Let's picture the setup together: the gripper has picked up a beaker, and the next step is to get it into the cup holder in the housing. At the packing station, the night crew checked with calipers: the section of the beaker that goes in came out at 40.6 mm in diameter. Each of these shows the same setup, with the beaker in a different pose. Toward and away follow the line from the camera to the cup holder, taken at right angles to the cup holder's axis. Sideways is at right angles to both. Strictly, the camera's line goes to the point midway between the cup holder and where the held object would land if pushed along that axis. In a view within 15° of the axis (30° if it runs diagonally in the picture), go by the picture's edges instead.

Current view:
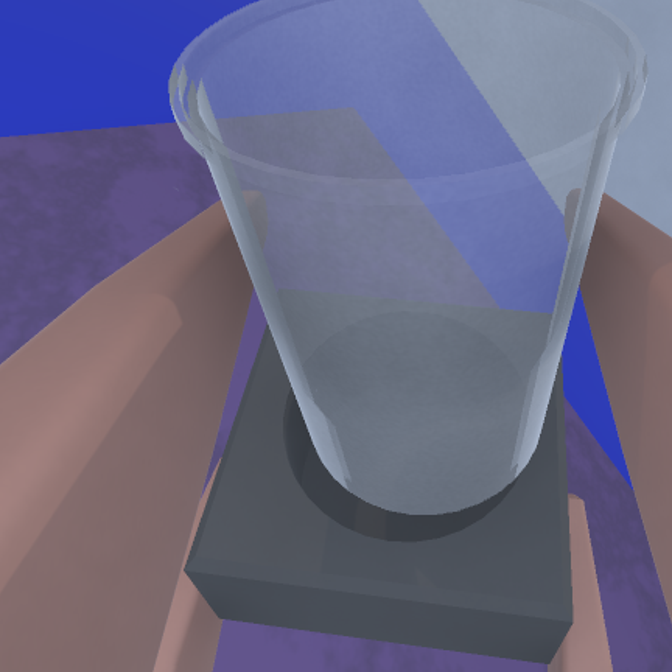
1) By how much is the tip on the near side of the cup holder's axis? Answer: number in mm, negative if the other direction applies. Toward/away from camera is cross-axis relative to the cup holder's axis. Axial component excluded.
0
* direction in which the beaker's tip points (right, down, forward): [0.04, 0.79, 0.62]

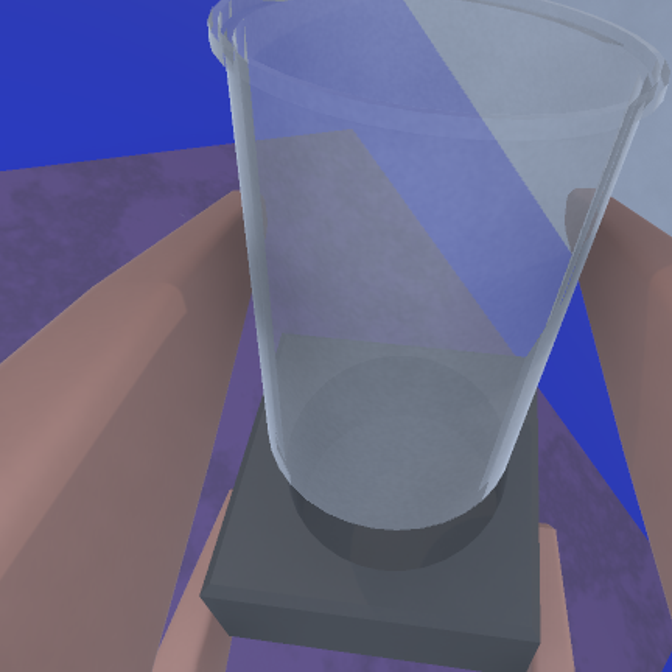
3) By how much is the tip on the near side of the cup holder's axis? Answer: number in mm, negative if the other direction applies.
6
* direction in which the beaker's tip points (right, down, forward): [-0.11, 0.86, 0.51]

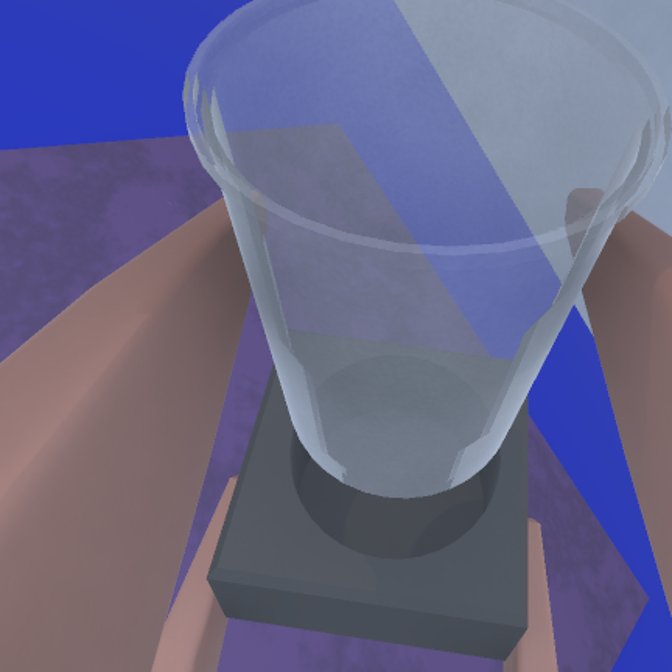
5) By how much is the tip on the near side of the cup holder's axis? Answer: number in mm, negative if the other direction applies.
1
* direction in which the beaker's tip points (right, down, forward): [-0.06, 0.71, 0.70]

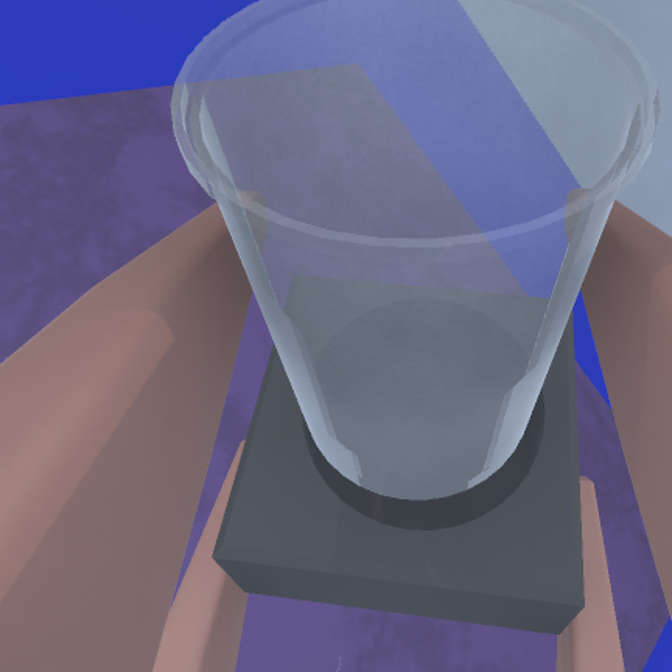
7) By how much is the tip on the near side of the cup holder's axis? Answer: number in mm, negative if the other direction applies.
-1
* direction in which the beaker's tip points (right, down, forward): [0.01, 0.72, 0.70]

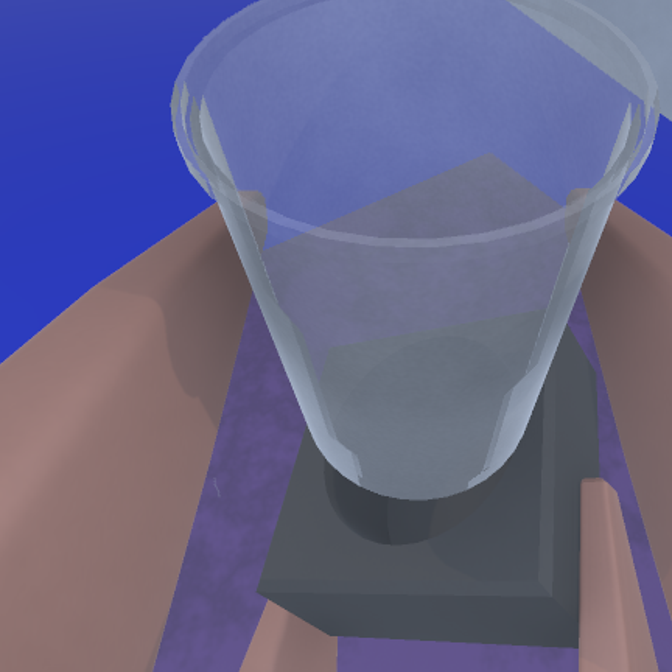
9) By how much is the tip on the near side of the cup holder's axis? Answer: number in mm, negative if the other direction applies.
6
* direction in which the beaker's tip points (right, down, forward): [0.01, 0.72, 0.70]

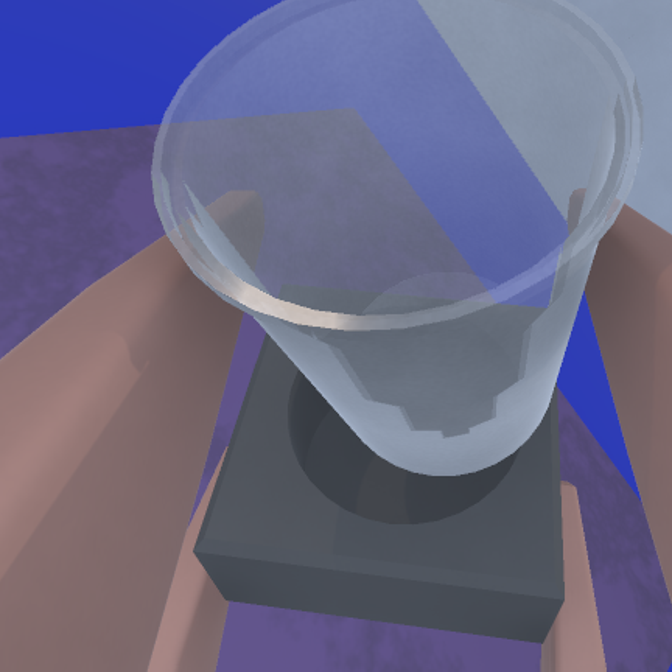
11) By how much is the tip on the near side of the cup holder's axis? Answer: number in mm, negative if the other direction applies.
-6
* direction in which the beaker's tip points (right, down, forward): [0.12, 0.60, 0.79]

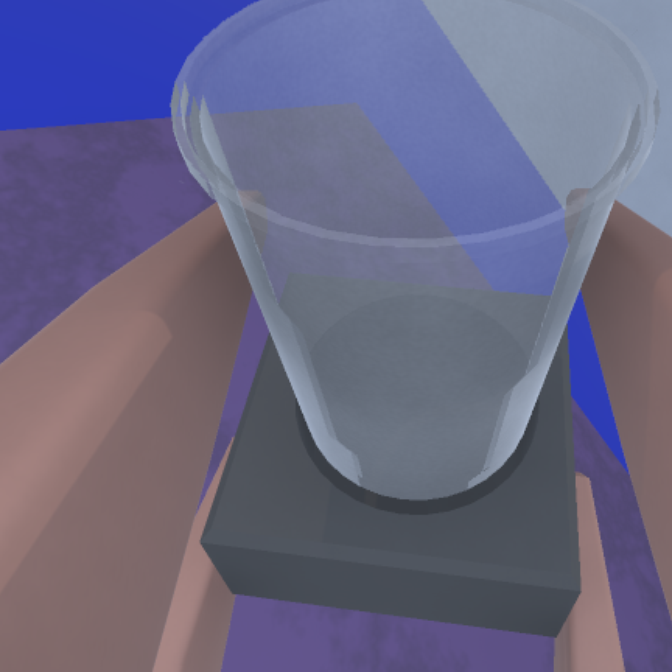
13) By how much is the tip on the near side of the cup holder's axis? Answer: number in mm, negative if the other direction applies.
0
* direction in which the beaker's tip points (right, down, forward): [0.01, 0.72, 0.70]

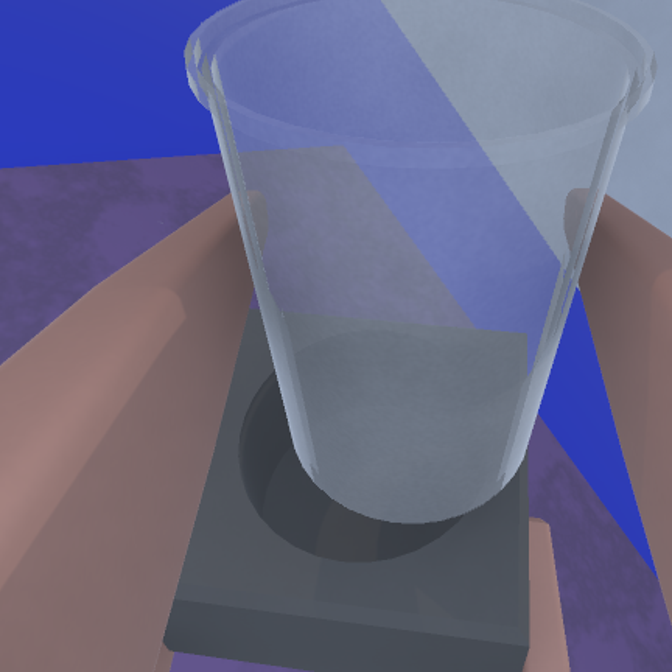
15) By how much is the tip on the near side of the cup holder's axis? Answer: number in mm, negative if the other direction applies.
0
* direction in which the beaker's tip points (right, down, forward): [-0.02, 0.83, 0.56]
